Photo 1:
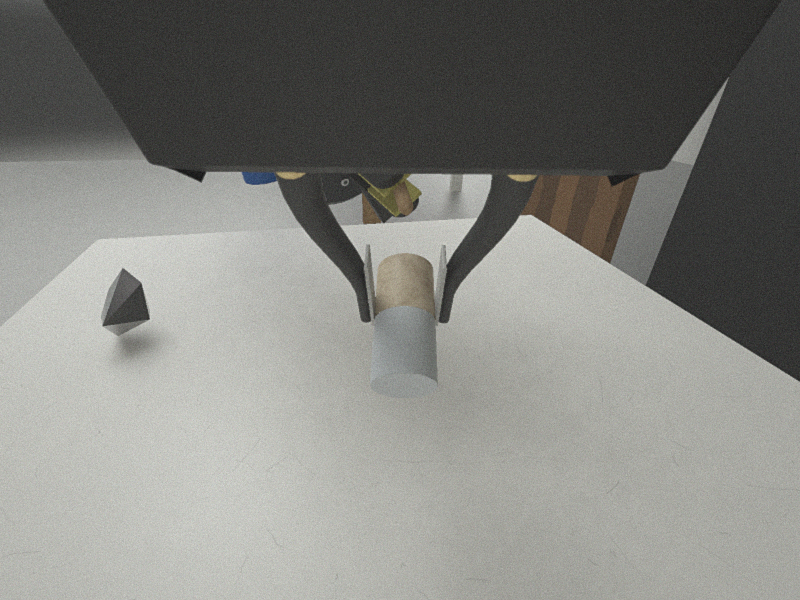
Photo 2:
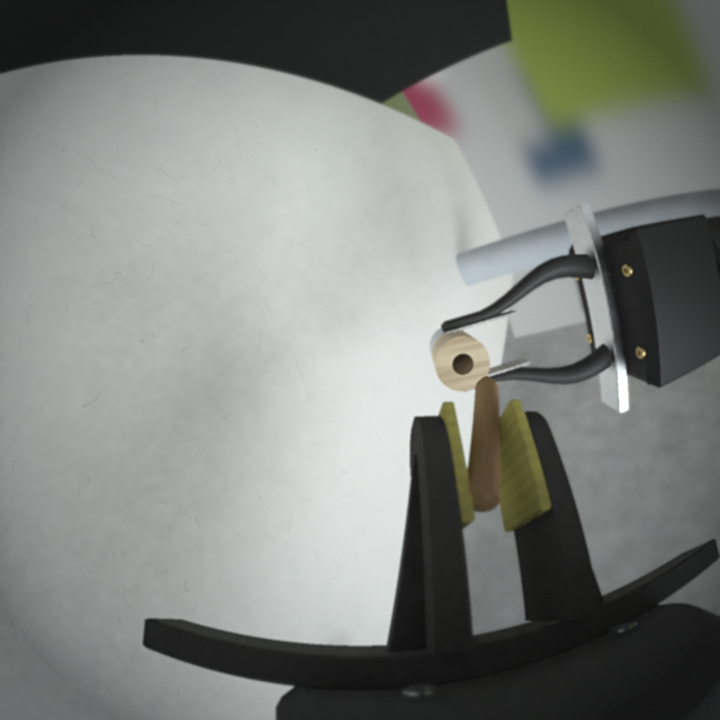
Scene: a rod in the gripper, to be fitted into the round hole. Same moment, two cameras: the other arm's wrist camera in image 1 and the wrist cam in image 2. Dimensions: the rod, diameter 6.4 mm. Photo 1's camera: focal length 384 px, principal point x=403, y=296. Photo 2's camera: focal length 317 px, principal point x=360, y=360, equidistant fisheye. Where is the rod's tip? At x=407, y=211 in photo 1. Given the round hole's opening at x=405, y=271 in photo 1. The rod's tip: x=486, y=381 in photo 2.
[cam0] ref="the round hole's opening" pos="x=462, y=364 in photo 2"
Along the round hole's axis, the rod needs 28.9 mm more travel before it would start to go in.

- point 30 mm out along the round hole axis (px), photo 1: x=406, y=214
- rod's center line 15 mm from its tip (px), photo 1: x=401, y=195
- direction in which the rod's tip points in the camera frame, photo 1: [0.15, 0.65, -0.75]
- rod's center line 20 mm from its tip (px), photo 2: x=486, y=422
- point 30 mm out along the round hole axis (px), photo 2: x=478, y=386
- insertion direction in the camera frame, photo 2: [0.17, -0.19, 0.97]
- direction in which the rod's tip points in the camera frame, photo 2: [0.35, -0.41, 0.84]
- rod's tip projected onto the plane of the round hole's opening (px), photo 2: x=469, y=361
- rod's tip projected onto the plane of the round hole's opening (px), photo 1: x=406, y=266

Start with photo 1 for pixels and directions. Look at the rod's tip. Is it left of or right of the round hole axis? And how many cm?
0.04 cm right

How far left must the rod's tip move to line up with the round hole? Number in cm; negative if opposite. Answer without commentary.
0.04

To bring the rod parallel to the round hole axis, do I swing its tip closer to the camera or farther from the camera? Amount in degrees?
15 degrees farther

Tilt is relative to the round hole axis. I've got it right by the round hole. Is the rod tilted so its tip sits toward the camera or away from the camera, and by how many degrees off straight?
Tip toward the camera, 15°

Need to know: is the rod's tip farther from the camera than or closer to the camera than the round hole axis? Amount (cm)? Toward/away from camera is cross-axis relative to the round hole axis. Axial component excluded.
0.27 cm closer

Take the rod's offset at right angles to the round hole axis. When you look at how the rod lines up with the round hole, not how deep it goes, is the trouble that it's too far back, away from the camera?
No

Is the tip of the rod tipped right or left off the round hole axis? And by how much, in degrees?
9 degrees right

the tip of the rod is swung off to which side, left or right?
right

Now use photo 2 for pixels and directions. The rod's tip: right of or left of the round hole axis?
right

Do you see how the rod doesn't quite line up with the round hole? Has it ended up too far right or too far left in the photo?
It's ended up too far right.
